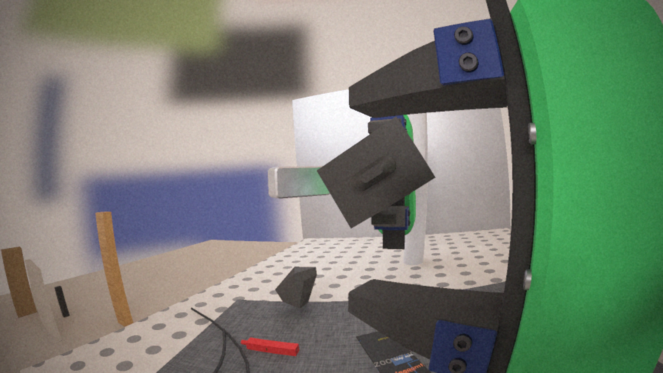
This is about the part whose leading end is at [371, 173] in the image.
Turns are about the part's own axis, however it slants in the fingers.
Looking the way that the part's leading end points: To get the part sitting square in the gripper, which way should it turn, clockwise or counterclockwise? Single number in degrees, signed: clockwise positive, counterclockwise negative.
-30
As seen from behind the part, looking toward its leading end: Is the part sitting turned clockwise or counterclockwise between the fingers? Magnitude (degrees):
30 deg clockwise
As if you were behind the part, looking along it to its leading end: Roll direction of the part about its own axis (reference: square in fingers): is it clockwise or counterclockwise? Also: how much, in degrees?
30 deg clockwise
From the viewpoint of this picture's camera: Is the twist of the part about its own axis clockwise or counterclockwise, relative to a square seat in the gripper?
counterclockwise
